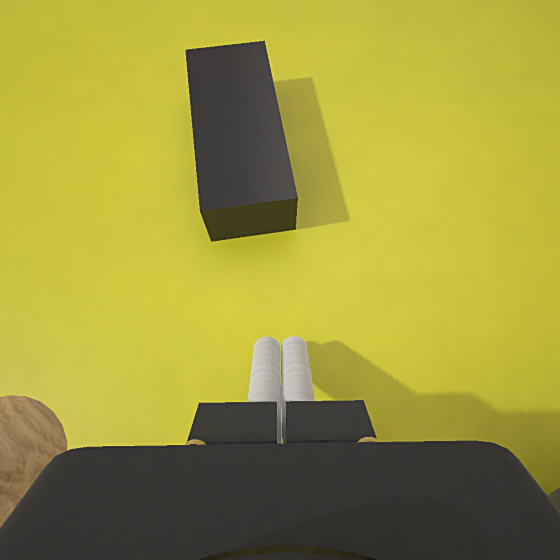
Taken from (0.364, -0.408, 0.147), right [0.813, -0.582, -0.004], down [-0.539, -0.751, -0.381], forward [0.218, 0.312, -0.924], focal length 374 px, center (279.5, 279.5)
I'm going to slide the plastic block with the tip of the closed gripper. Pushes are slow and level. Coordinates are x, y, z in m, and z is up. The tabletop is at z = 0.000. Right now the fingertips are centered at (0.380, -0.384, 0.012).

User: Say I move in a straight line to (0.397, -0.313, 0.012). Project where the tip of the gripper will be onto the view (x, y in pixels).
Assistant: (216, 193)

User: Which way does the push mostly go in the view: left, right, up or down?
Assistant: up

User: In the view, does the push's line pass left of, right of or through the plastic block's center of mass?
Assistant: Left of it

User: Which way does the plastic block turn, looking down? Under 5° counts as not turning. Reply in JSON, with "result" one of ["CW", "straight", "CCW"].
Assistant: {"result": "CW"}

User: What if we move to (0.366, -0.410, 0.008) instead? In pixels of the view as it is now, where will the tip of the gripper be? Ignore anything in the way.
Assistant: (290, 434)

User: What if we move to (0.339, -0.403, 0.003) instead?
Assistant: (215, 467)

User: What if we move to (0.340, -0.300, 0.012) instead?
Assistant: (81, 238)

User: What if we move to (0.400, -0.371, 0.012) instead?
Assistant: (301, 290)
